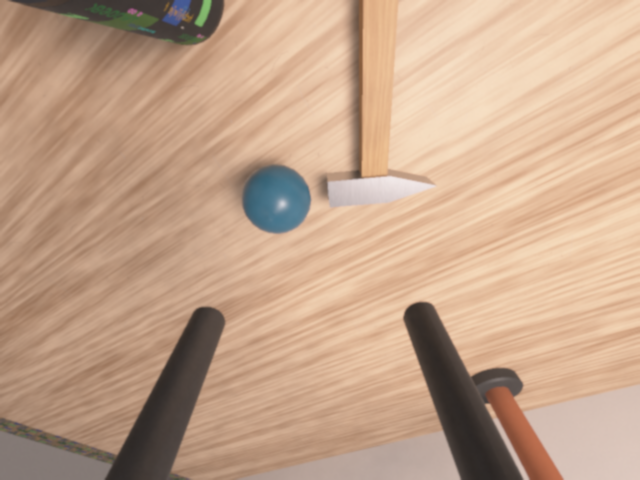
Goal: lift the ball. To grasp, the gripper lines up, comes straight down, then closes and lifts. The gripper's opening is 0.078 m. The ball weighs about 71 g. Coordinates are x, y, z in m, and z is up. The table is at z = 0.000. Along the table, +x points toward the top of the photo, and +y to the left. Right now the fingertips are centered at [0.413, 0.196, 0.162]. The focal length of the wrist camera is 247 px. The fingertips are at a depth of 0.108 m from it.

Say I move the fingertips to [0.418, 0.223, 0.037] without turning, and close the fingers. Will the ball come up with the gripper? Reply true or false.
true
